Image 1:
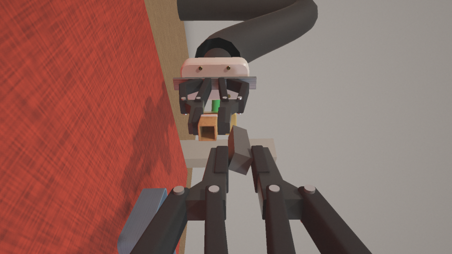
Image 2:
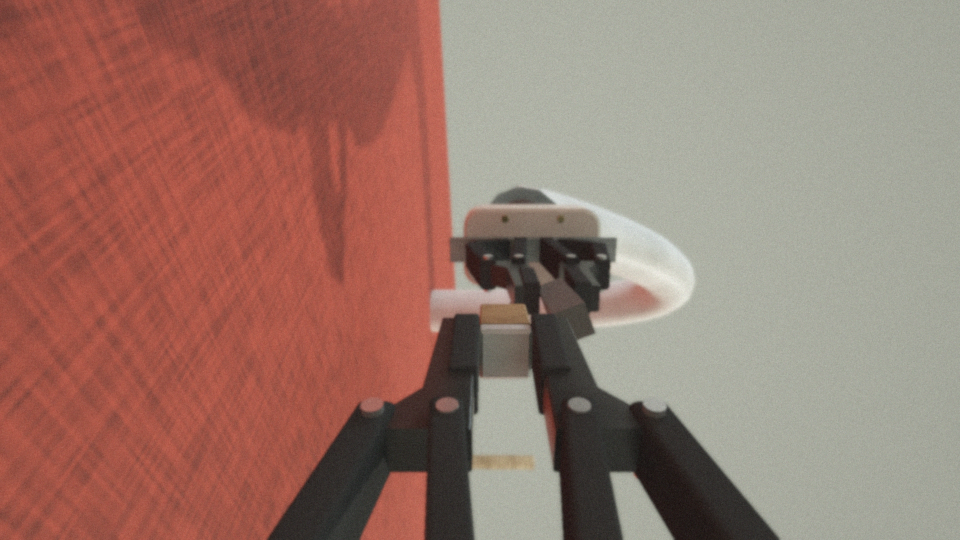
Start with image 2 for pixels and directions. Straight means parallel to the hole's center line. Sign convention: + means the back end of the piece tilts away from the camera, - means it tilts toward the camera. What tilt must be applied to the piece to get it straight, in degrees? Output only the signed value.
-5
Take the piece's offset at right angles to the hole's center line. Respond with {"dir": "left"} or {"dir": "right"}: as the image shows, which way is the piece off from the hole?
{"dir": "right"}
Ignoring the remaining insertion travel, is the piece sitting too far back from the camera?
Yes.
